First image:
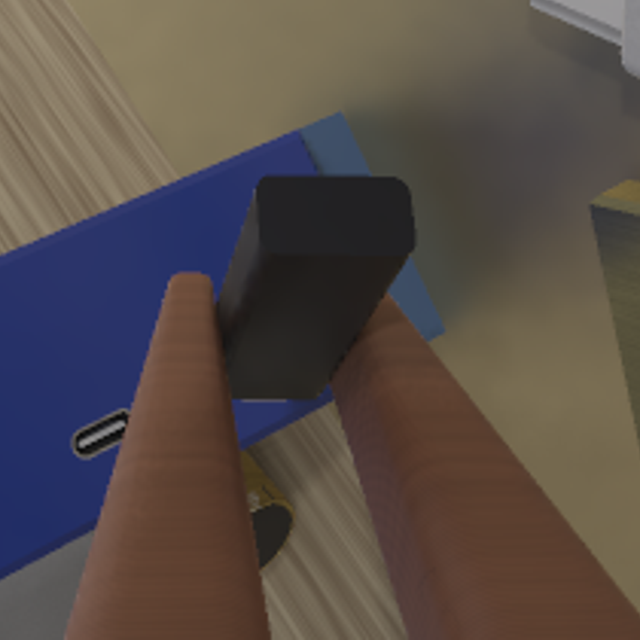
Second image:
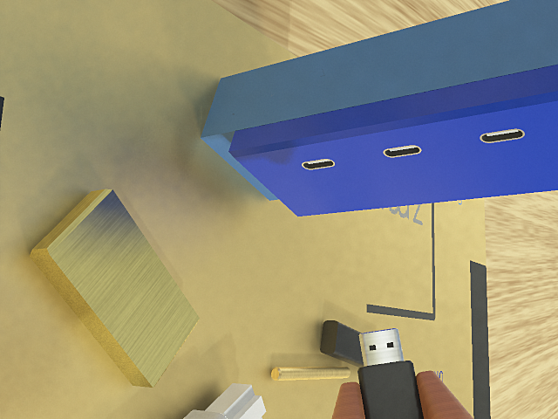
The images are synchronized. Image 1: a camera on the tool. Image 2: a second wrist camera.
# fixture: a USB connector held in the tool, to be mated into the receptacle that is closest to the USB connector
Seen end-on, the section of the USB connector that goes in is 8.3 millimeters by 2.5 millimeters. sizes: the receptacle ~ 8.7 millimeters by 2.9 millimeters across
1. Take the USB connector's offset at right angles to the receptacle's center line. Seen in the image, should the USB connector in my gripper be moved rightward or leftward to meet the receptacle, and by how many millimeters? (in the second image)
Leftward, 1.2 mm
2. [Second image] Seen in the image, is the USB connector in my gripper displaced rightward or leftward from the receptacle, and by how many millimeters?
Rightward, 1.2 mm
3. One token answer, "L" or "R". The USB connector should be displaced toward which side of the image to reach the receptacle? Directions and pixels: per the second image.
L
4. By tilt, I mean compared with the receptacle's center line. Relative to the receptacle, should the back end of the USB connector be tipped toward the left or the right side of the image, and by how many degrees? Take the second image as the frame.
Toward the left side, 19 degrees
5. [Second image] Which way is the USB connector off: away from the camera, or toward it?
away
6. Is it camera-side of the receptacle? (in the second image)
No.
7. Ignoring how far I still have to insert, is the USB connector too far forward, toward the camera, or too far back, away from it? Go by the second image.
It's too far back.
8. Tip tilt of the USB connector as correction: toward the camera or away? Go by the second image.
As correction, the tip should be tilted 9° away from the camera.
